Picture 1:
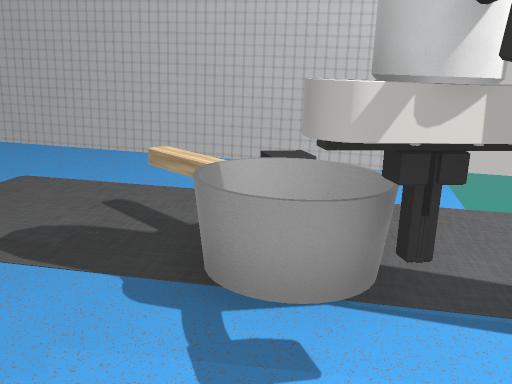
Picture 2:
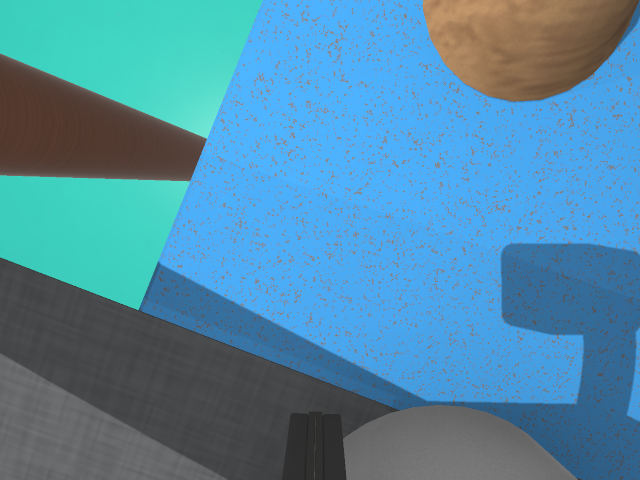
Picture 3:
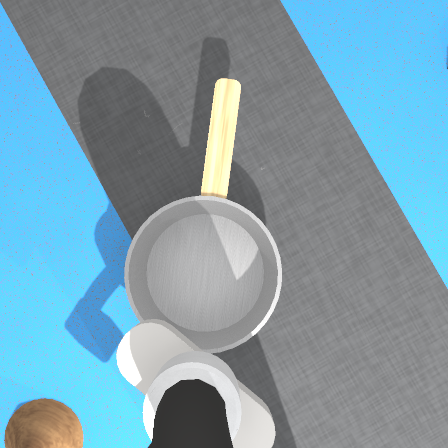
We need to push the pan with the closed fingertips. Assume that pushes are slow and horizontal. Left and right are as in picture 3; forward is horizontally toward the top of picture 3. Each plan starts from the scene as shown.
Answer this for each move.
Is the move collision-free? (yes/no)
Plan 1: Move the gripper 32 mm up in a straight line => yes
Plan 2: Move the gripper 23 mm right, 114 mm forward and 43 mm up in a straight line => no
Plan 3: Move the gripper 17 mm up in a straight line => yes
